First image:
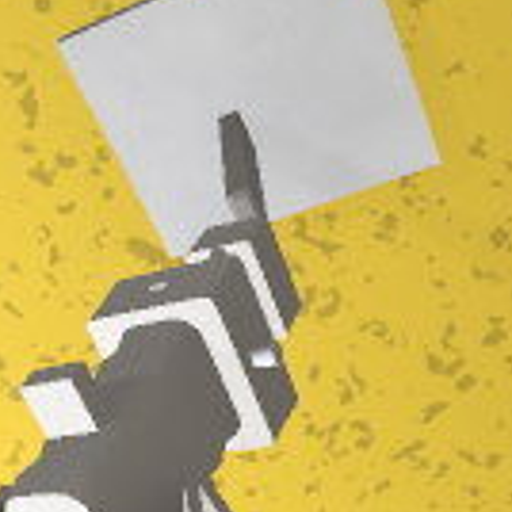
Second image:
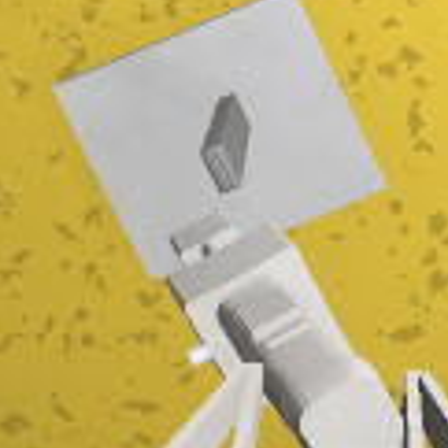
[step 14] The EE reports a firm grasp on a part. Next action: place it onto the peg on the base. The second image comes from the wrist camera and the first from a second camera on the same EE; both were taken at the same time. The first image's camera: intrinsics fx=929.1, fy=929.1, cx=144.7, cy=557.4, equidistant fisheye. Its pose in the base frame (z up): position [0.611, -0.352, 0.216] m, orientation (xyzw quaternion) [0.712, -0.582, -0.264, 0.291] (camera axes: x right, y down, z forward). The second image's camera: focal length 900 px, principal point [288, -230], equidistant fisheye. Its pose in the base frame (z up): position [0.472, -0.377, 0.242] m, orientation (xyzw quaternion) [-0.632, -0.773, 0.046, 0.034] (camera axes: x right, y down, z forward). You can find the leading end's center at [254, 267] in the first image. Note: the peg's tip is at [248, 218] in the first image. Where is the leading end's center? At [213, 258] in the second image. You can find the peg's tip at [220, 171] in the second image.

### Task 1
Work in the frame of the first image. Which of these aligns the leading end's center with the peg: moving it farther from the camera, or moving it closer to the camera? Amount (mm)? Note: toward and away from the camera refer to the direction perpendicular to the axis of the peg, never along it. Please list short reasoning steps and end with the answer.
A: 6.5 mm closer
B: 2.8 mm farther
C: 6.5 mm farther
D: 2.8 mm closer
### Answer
The first image: leading end at [254, 267], peg at [248, 218]
The second image: leading end at [213, 258], peg at [220, 171]
Let g be the gap along the axis, d the offset away from the first image's camera, and s the offset to the right in the first image
s ≈ -0.1 mm
In the first image it looks 7.8 mm out along the axis: 0.43 g + 0.9 d = 7.8
In the second image it looks 16.4 mm out along the axis: 0.34 g - 0.87 d + 0.37 s = 16.4
Solving: g = 31.7 mm, d = -6.5 mm
=> C
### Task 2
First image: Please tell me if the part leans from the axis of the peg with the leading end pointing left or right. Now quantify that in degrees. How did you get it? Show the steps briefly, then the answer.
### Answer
Leading end at [254, 267]
50 mm back along its center line: [127, 469]
If it were straight, that would be at [278, 478]
The difference has a component of 151.4 px left
At about 8.65 px/mm, that's 151.4 / 8.65 = 17.5 mm
Its back end leans asin(17.5 / 50) = 20° that way, so its leading end points right
=> 20 deg right
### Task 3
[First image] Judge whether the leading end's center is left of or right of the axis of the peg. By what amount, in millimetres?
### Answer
0.1 mm left
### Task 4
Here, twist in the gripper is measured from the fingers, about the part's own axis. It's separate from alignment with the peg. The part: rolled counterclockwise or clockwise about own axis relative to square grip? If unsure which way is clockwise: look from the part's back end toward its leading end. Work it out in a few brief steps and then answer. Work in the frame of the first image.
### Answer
Across its leading end, its midline runs from [234, 220] to [273, 312]
Square in the fingers, that would run from [259, 221] to [249, 311]
So it's rolled about 28° counterclockwise
=> Counterclockwise
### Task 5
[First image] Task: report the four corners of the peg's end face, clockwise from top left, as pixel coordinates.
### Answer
[229, 200], [248, 193], [267, 235], [248, 242]
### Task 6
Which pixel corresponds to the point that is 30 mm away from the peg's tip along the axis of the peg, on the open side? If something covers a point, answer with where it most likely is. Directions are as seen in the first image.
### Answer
[258, 297]
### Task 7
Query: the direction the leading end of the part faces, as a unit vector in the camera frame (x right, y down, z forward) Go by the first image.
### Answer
[0.38, -0.70, 0.61]
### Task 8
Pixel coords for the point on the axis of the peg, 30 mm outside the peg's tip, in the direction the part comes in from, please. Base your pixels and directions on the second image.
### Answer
[207, 222]
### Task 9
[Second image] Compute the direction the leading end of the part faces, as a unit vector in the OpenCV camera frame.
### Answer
[-0.34, 0.14, 0.93]
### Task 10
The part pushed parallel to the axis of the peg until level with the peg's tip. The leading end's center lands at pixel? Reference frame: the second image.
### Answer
[225, 198]
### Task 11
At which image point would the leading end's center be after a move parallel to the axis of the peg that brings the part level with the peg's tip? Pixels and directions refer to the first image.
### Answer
[244, 187]
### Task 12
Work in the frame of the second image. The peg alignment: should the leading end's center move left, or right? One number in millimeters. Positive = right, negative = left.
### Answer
-2.5
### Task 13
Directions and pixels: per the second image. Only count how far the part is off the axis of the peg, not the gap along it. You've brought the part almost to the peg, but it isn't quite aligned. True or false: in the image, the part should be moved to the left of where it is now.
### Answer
True
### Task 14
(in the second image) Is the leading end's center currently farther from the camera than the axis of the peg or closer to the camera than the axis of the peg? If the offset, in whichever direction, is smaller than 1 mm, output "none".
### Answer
Farther
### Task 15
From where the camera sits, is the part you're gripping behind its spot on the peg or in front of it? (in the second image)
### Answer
Behind
